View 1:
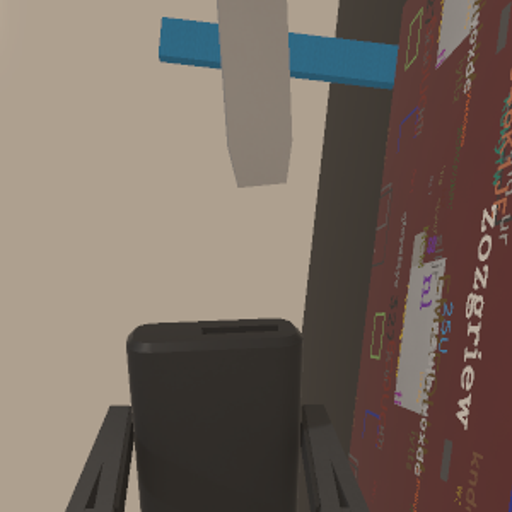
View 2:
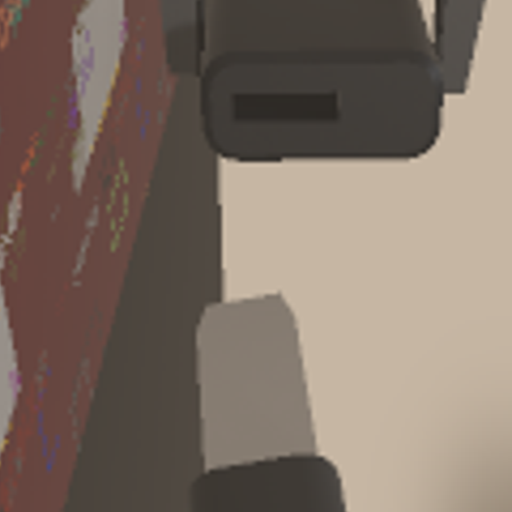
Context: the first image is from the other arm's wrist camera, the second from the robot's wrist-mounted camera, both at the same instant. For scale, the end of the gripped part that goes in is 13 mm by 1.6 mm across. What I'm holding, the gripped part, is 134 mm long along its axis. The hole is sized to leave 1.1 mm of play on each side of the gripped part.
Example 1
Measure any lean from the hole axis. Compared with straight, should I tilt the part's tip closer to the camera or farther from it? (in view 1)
Farther from the camera.
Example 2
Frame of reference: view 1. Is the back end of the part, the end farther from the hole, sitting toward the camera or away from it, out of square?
Away from it
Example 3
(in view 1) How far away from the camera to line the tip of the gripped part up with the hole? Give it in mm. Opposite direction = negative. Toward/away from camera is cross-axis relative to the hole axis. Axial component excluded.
-17.8
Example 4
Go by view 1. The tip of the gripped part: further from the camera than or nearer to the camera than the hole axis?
Further
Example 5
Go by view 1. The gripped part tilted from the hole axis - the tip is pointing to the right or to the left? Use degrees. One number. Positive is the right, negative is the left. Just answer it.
+3.6
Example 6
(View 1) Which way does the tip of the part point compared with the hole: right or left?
Right
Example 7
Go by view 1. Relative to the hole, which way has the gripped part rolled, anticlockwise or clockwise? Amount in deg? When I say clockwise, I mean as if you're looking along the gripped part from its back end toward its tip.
7.9° anticlockwise
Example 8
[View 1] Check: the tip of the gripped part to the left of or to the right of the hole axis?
Right
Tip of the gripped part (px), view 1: (262, 185)
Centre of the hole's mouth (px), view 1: (241, 329)
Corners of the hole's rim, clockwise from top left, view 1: (201, 328), (278, 324), (281, 330), (202, 334)
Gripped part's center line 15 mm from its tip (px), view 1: (257, 105)
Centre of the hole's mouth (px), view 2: (285, 107)
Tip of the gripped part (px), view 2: (243, 302)
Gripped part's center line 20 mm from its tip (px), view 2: (252, 376)
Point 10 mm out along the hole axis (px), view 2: (286, 131)
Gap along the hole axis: 25.0 mm
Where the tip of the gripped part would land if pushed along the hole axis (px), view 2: (245, 230)
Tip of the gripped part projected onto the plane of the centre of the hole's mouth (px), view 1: (261, 303)
